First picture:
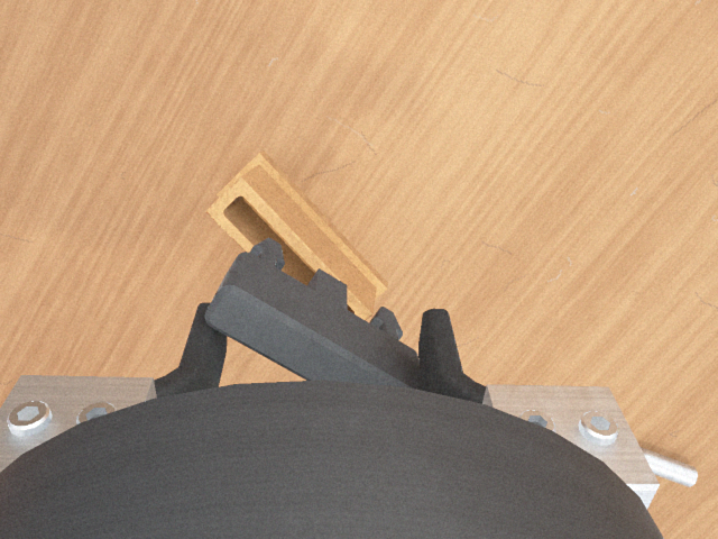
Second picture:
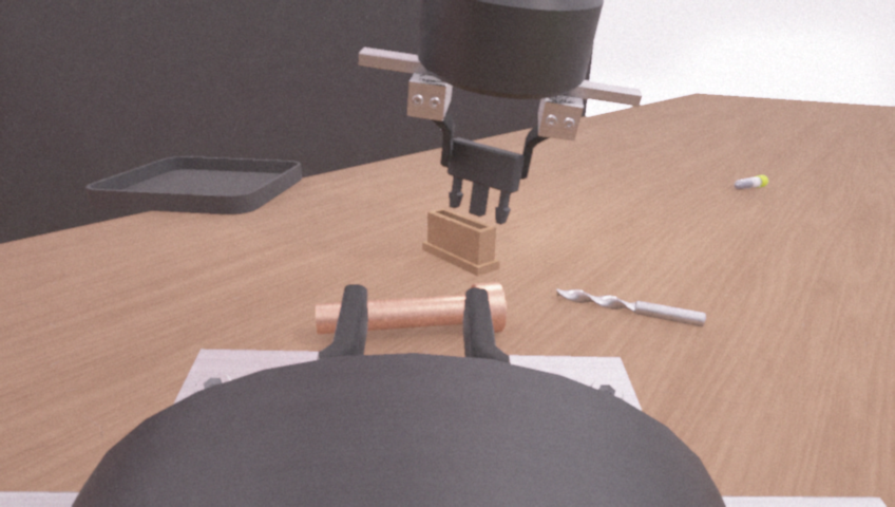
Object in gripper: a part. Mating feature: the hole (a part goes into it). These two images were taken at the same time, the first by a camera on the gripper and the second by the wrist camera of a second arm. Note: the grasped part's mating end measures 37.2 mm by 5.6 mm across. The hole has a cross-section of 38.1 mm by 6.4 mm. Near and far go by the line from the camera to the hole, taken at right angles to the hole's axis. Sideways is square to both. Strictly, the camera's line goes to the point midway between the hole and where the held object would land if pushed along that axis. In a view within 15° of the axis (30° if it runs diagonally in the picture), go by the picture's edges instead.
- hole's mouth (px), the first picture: [290, 264]
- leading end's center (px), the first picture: [326, 285]
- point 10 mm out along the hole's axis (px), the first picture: [281, 278]
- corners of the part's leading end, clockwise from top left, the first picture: [267, 236], [395, 313], [381, 332], [254, 256]
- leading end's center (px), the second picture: [477, 214]
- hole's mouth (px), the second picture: [460, 219]
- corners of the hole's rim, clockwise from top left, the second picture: [434, 211], [443, 209], [489, 227], [479, 229]
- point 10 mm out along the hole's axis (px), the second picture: [461, 201]
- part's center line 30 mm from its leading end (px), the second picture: [484, 159]
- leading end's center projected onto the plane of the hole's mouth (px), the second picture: [476, 221]
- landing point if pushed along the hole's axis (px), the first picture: [328, 279]
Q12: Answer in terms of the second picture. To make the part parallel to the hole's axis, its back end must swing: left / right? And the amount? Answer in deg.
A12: left, 5 degrees
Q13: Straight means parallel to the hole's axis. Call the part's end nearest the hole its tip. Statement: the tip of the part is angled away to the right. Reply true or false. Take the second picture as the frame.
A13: false
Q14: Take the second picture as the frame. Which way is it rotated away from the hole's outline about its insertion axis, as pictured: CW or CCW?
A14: CCW
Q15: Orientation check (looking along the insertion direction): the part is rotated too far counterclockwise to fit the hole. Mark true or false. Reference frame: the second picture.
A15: True
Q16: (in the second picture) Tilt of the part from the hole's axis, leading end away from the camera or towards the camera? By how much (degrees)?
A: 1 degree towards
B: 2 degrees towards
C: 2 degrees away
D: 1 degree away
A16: C
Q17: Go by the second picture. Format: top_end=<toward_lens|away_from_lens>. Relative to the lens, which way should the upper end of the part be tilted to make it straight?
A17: top_end=away_from_lens
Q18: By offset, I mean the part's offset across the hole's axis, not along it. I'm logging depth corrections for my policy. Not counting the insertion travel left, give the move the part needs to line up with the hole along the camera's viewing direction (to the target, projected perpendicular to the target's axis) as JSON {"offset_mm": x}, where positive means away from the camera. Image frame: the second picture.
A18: {"offset_mm": 3.6}
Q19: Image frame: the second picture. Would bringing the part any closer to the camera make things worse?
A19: Yes
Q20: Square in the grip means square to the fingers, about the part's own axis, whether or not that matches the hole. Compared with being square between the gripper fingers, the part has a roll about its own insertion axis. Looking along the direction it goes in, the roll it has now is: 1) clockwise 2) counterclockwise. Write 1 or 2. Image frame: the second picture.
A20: 1
